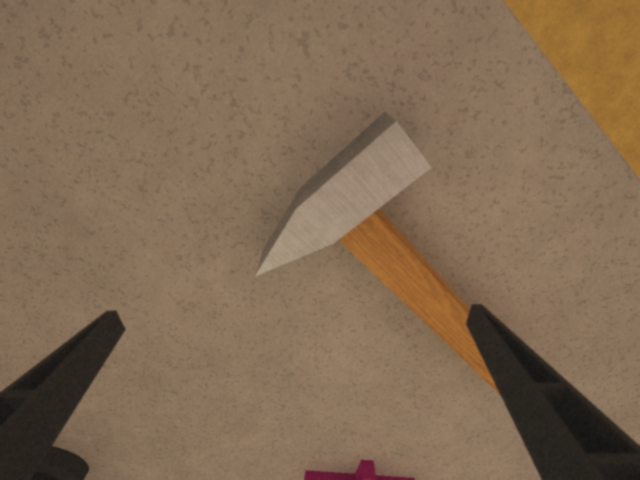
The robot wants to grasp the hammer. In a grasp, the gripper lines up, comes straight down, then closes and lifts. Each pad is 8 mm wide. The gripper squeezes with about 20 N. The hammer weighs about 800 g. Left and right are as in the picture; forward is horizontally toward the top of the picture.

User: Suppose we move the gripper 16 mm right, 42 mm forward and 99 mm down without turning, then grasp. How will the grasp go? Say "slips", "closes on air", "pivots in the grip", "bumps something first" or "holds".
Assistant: slips
